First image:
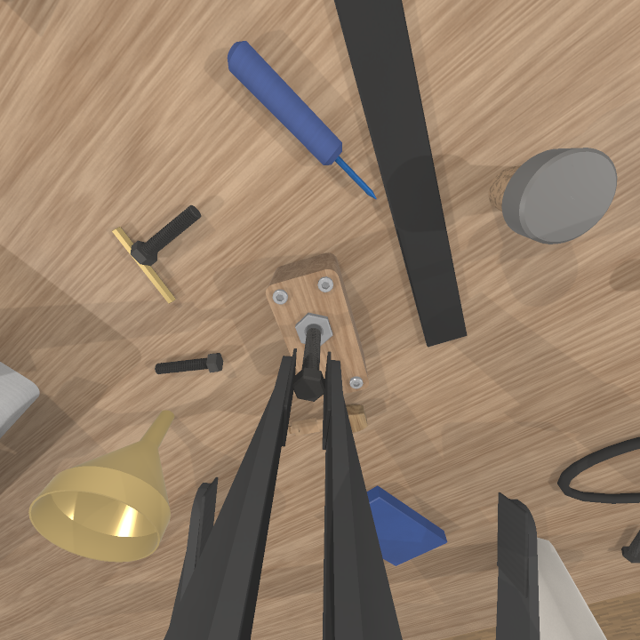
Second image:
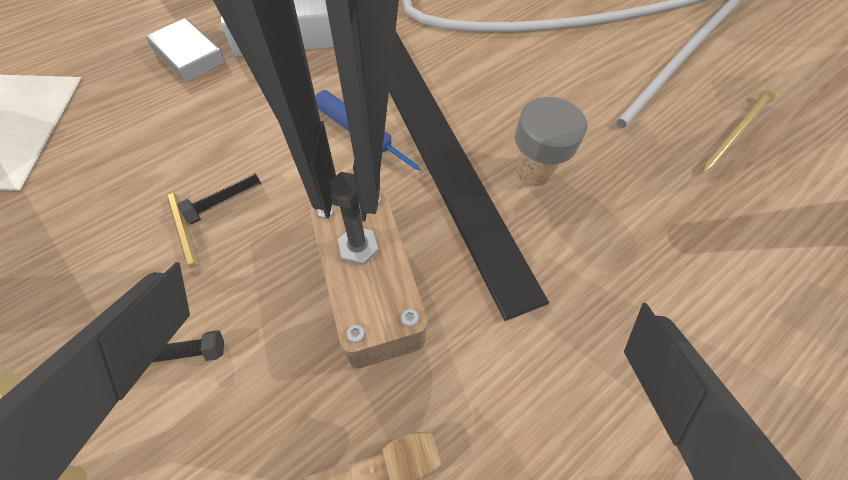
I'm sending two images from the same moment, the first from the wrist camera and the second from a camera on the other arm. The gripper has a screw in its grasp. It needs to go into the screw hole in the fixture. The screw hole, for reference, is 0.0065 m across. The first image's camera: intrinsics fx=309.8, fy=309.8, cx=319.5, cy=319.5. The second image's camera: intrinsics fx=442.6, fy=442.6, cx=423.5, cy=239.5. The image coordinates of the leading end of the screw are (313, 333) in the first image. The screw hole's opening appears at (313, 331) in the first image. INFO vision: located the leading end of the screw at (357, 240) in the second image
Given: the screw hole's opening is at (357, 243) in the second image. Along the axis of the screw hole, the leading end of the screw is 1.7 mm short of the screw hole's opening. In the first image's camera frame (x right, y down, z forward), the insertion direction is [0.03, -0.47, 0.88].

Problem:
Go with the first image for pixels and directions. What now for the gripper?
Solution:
It's lined up and straight, so push it straight in.
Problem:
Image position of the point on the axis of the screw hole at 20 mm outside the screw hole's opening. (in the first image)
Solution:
(311, 360)
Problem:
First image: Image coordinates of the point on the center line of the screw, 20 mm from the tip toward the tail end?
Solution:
(311, 363)
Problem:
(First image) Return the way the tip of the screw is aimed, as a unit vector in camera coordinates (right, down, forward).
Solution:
[0.03, -0.47, 0.88]
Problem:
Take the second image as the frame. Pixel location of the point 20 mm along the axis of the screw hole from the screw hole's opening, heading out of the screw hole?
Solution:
(351, 213)
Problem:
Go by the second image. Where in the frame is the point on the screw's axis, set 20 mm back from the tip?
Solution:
(350, 210)
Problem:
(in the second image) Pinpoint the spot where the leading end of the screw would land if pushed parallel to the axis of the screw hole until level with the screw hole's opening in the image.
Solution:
(357, 243)
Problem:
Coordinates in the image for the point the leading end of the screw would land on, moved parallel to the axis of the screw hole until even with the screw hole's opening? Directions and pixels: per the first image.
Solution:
(313, 331)
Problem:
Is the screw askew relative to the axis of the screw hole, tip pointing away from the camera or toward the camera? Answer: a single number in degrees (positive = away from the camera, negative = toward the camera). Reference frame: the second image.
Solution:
0
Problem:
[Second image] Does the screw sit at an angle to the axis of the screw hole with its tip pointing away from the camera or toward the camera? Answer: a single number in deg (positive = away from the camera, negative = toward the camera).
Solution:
0
